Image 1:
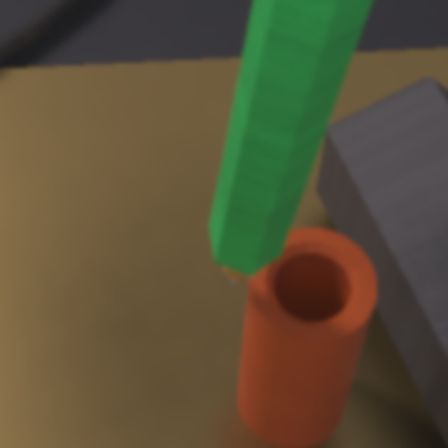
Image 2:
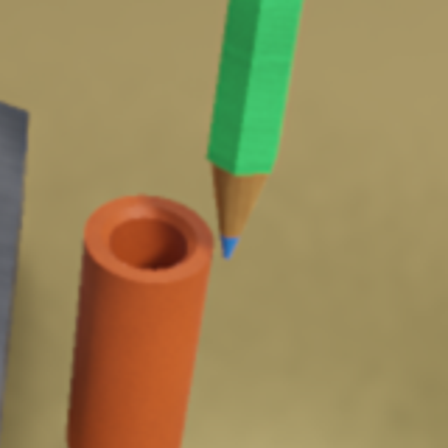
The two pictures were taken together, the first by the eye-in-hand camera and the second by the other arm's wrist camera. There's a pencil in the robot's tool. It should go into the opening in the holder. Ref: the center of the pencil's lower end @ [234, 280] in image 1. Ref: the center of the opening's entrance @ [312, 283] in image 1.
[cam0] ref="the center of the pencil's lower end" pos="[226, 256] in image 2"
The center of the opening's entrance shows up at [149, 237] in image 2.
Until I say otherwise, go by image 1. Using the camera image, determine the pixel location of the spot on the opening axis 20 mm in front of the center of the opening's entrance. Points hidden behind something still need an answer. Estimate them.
[325, 216]
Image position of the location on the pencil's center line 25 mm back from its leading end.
[251, 219]
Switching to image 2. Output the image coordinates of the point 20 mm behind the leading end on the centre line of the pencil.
[244, 138]
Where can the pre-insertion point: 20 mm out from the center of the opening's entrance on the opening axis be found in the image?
[162, 131]
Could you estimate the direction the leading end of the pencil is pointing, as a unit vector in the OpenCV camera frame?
[-0.14, 0.79, 0.59]
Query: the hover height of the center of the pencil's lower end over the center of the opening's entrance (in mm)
1.2
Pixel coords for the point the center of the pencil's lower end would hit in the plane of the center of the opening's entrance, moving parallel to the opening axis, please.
[225, 262]
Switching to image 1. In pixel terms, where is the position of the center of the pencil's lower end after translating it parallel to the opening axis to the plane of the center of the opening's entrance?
[233, 284]
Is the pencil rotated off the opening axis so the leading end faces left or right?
Left
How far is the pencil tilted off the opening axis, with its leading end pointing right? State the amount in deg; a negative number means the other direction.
-4
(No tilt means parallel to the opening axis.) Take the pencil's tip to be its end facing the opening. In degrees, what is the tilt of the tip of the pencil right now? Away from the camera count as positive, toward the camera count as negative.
+8°
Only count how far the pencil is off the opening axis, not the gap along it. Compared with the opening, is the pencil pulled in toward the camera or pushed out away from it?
Pulled in
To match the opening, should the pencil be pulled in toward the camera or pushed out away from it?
Pushed out
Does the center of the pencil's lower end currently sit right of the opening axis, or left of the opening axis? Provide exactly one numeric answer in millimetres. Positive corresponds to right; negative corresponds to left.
-11.8
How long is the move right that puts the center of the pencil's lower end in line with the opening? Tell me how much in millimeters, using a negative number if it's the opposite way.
11.8
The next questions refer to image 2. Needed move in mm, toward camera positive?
-2.9 mm
